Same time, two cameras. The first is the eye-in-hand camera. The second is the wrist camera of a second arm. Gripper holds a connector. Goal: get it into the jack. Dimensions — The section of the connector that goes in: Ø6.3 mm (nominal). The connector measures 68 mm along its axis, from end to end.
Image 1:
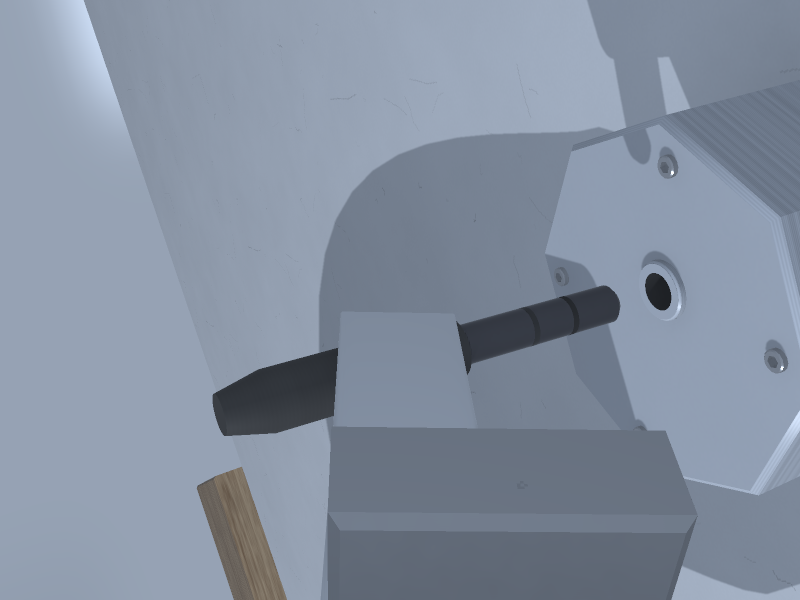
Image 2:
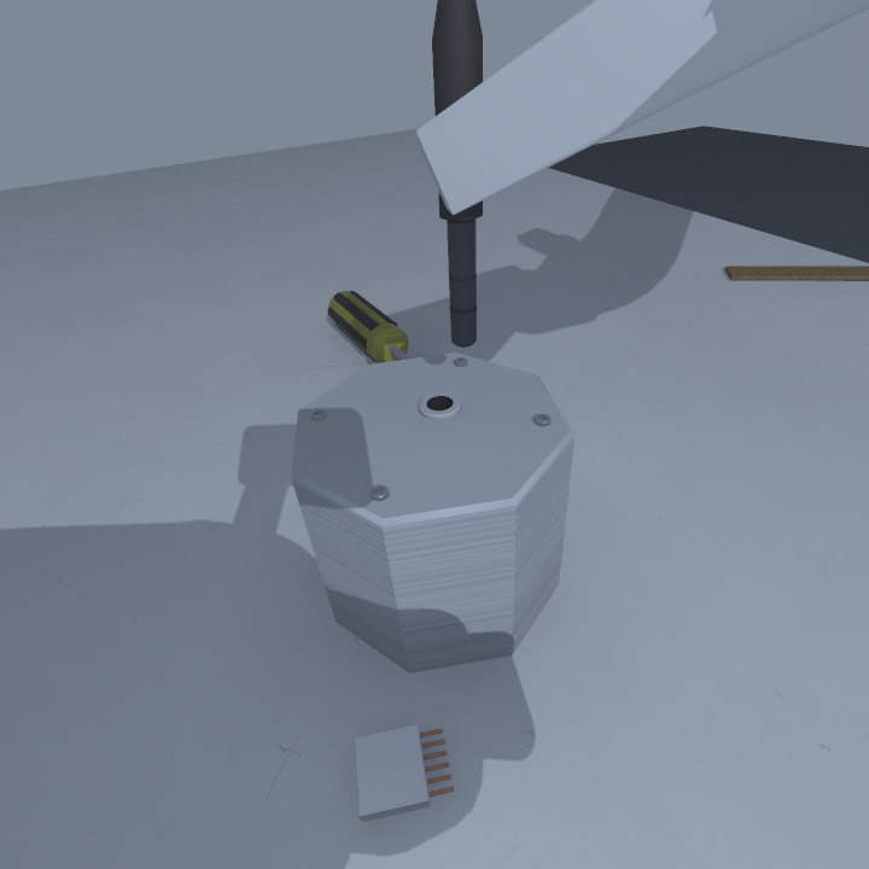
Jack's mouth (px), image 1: (658, 291)
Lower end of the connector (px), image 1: (611, 302)
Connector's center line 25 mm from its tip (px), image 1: (483, 339)
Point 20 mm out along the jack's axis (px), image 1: (566, 323)
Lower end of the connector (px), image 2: (464, 343)
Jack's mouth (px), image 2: (439, 403)
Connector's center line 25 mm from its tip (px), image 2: (461, 239)
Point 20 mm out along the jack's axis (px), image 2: (434, 333)
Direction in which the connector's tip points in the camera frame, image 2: [0.06, 0.83, 0.56]
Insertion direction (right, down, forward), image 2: [0.08, 0.80, 0.60]
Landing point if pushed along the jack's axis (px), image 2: (466, 394)
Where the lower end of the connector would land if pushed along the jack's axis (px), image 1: (682, 278)

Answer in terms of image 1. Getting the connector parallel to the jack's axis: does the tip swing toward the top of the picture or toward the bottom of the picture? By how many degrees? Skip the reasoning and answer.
Up, 2 degrees

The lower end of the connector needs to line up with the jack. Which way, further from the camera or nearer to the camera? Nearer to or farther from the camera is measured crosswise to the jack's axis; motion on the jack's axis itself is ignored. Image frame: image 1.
Further

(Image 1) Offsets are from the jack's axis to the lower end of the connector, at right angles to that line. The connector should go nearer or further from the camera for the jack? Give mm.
Further, 7.7 mm.

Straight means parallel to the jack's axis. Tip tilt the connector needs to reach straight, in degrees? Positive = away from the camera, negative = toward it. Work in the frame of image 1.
-2°

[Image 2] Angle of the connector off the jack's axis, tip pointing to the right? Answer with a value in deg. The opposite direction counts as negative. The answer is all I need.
-1
